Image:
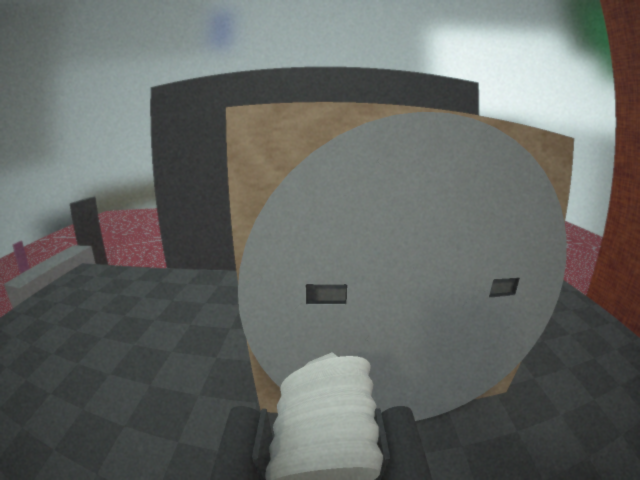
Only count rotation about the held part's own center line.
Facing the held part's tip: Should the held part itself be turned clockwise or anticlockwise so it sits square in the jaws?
Anticlockwise

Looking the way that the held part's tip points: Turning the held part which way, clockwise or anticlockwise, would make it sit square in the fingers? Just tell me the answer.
Clockwise

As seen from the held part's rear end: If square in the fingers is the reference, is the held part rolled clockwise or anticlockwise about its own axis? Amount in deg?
31.2° anticlockwise

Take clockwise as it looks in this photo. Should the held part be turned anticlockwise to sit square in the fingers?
No
